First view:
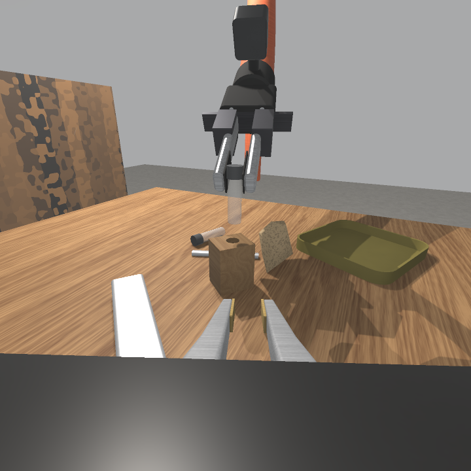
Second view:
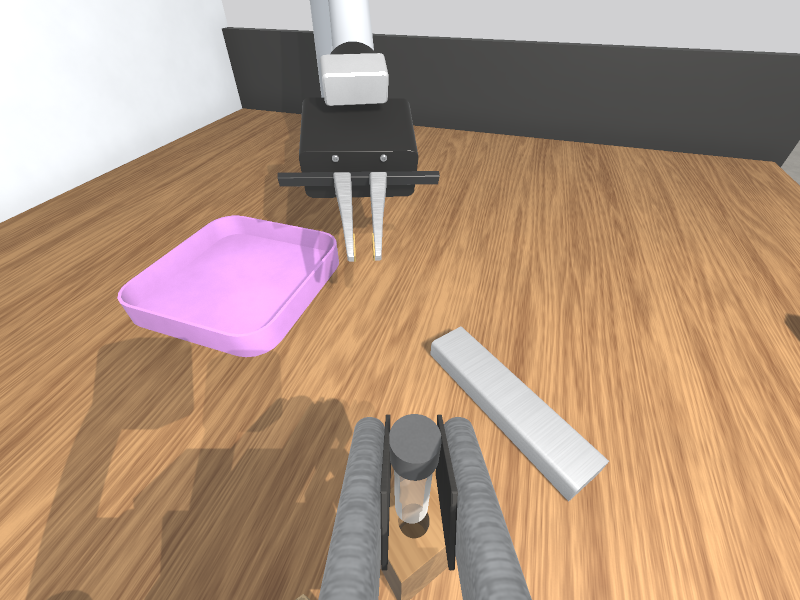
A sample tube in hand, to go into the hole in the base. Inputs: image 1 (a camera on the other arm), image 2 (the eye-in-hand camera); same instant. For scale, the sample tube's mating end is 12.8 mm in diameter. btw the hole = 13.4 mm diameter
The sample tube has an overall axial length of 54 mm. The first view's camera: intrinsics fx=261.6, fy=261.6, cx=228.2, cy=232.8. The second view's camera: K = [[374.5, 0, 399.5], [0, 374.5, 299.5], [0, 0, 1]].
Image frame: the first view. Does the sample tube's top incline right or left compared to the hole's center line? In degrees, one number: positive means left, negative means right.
0
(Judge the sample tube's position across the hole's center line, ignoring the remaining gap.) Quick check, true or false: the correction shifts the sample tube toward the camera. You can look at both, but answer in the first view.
True
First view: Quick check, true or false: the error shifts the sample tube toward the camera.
False
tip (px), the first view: [234, 222]
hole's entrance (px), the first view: [232, 240]
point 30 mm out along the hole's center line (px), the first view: [233, 211]
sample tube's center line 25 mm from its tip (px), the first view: [234, 197]
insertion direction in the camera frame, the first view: [0.00, 0.92, 0.38]
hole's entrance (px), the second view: [413, 520]
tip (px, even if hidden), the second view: [411, 506]
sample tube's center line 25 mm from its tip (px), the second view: [412, 479]
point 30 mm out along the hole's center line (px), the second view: [415, 492]
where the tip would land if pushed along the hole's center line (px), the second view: [410, 522]
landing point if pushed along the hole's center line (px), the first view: [234, 240]
